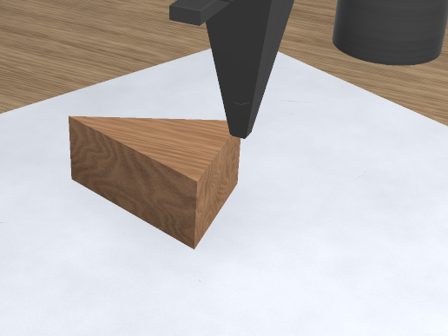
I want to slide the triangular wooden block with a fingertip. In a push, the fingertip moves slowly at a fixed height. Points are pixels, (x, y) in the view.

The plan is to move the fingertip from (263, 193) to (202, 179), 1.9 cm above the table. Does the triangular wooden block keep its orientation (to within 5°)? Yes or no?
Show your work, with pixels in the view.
In the view, it goes mostly left.
The center of mass is at (167, 170).
The push's line passes through the center of mass.
Pushing left, through the center of mass, slides it with almost no turn.
Answer: Yes
